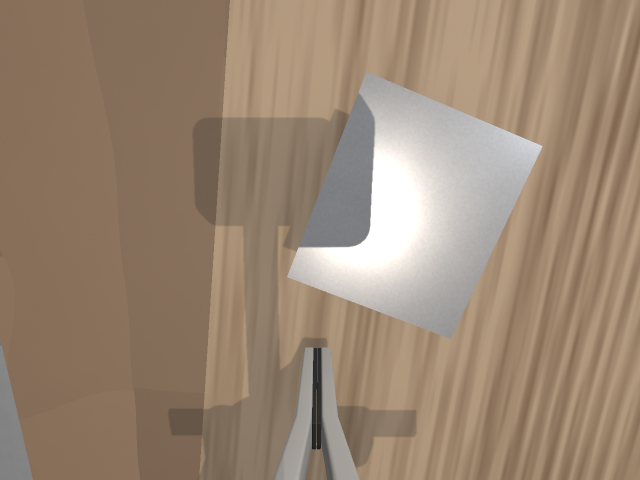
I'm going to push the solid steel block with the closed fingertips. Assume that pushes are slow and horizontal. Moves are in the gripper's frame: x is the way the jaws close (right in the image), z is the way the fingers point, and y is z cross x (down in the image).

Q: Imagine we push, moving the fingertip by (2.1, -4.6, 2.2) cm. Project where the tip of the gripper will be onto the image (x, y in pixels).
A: (366, 250)

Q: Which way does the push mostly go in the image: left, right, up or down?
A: up

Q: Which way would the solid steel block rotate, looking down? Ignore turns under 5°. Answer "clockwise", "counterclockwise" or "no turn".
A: no turn
